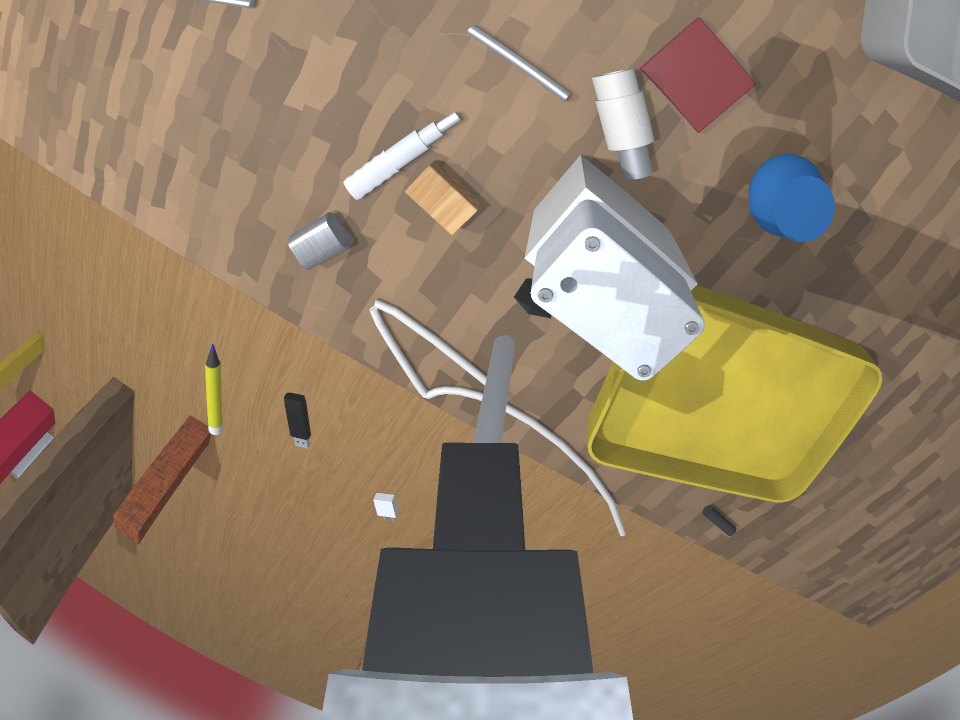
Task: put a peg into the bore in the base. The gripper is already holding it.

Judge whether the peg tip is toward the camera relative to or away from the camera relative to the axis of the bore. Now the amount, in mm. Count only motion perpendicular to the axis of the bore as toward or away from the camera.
Toward, 5.3 mm

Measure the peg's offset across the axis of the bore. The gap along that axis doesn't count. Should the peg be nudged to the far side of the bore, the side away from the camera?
Yes

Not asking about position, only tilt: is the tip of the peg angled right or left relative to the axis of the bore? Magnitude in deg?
Left, 1.2°

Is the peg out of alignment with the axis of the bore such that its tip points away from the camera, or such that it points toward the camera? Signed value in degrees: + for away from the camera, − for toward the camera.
1.9

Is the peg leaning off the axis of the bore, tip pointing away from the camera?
Yes
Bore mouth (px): (569,285)
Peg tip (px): (504,343)
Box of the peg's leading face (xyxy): [494, 334, 515, 352]
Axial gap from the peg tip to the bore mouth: 52.9 mm
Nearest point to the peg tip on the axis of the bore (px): (568,367)
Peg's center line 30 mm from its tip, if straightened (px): (489,414)
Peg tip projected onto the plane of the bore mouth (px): (520,266)
